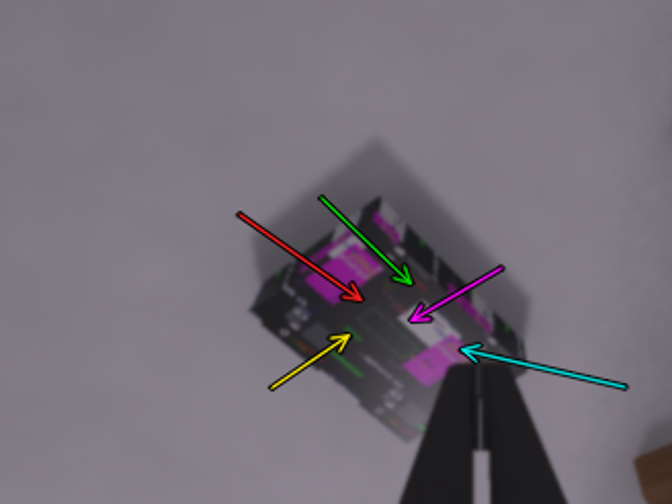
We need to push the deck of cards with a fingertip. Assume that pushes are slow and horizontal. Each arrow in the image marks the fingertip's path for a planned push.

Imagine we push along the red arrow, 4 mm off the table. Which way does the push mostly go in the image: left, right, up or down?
right

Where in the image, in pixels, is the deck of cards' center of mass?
(393, 328)

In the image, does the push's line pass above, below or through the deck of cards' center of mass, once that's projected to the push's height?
Through it

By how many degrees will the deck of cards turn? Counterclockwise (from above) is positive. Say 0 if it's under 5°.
0
